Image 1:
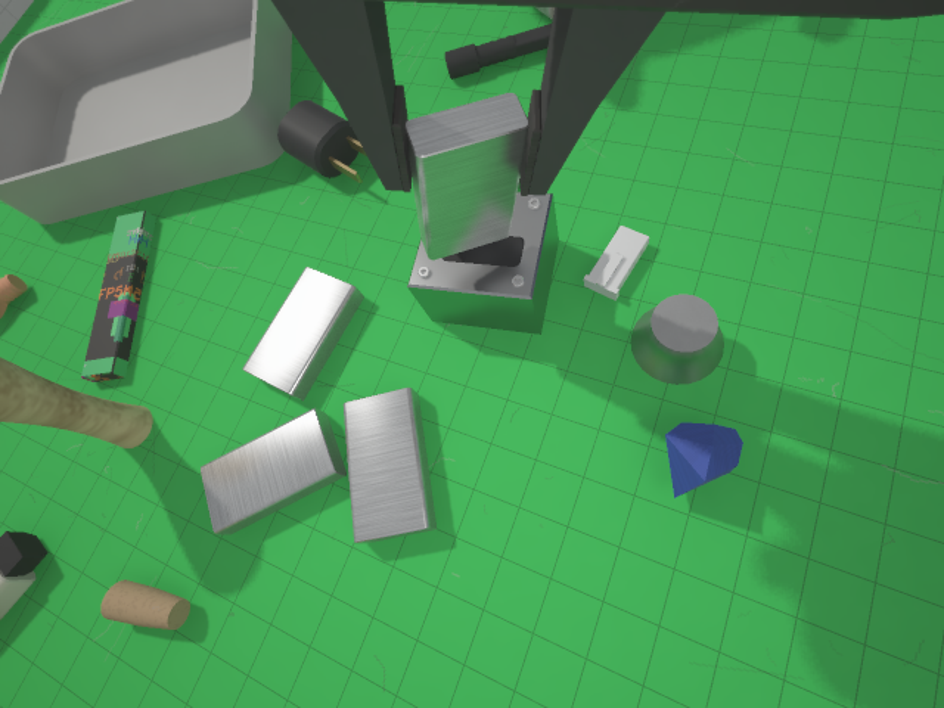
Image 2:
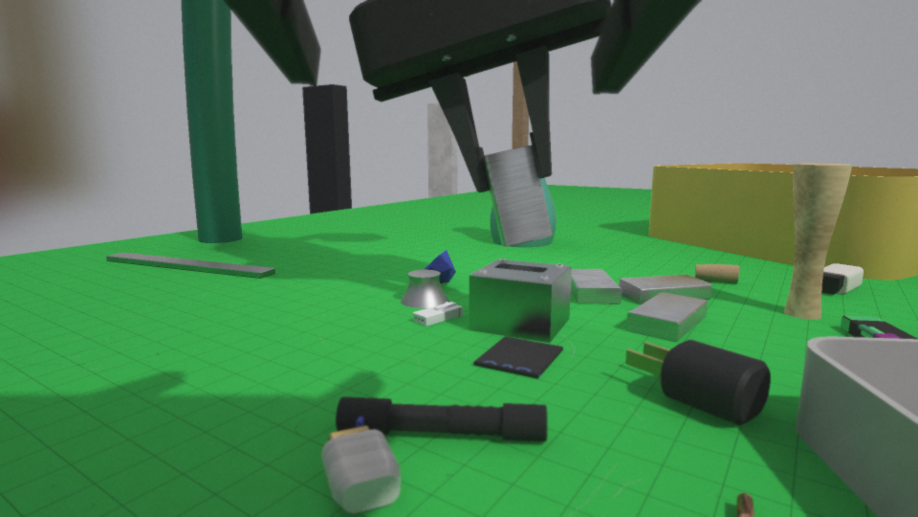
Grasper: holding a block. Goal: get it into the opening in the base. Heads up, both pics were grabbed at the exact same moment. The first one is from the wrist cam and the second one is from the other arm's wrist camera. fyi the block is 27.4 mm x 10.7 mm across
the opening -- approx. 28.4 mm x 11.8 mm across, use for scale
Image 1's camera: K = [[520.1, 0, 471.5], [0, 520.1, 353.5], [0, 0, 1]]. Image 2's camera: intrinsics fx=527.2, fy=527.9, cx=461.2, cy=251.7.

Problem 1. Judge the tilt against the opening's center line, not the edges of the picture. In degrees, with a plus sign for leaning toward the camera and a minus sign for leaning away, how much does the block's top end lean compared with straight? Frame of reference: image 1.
+8°
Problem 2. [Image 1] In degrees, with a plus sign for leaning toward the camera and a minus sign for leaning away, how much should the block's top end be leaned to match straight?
-8°
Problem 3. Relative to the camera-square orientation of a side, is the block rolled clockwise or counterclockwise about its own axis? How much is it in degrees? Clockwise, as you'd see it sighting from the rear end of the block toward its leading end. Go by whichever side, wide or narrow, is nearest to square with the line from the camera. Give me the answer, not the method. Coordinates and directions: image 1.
counterclockwise, 20°
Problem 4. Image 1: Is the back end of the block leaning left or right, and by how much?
Right, 12°
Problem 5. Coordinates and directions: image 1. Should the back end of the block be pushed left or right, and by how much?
Left, 12°
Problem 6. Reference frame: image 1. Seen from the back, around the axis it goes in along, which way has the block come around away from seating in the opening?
Counterclockwise
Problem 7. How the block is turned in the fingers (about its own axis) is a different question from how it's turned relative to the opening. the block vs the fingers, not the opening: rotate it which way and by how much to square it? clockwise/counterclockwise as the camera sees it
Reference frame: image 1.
clockwise, 21°
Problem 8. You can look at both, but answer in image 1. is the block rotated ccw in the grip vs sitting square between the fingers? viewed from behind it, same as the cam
yes
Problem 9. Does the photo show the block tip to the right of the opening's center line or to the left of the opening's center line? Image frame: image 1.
left
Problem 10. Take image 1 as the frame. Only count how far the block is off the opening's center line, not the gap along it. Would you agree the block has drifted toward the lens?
Yes
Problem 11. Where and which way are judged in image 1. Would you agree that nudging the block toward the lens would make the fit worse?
Yes
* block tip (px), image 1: (465, 235)
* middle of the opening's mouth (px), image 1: (482, 249)
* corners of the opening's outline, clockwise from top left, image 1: (447, 231), (525, 237), (519, 267), (440, 260)
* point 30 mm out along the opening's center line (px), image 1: (461, 195)
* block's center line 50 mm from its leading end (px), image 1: (467, 124)
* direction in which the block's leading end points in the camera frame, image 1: [-0.02, 0.28, 0.96]
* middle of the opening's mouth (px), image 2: (521, 267)
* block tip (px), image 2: (527, 241)
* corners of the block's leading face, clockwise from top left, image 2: (501, 246), (548, 235), (553, 235), (505, 247)
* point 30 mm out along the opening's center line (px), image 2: (522, 213)
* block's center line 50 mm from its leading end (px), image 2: (507, 151)
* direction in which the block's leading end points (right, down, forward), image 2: [0.22, 0.97, 0.08]
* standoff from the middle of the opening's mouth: 14.5 mm
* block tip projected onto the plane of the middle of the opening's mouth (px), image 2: (526, 266)
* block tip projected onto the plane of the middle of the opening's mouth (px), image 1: (474, 258)
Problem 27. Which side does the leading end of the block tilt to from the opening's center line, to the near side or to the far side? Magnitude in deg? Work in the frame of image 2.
near side, 5°
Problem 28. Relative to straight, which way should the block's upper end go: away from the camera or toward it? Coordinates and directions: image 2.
Its upper end should go toward the camera.
